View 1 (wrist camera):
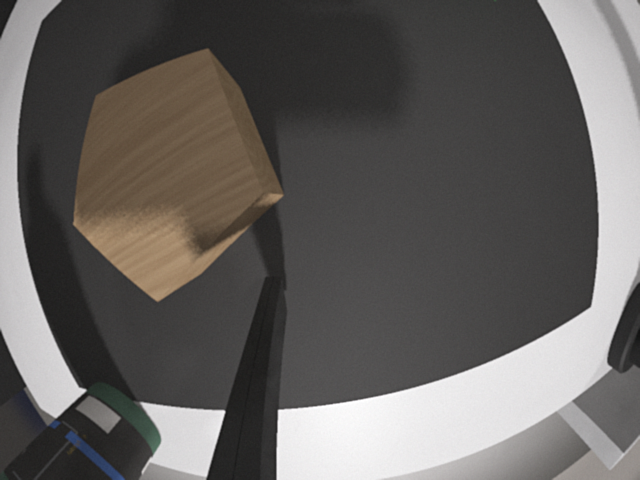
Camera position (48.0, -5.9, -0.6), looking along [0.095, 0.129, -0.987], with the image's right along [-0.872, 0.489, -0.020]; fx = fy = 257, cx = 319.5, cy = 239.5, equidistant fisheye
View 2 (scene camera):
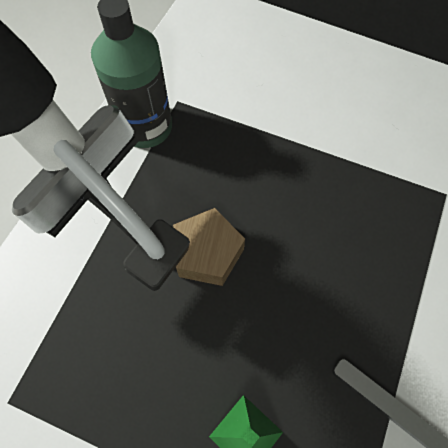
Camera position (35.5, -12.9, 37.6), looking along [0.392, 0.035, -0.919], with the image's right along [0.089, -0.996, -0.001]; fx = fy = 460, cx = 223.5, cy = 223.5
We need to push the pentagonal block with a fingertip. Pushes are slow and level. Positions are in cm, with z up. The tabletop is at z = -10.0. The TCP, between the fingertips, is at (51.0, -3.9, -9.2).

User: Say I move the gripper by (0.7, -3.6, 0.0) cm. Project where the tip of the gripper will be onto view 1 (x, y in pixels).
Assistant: (210, 214)

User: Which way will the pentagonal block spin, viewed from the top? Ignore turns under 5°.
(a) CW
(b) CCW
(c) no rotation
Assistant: c
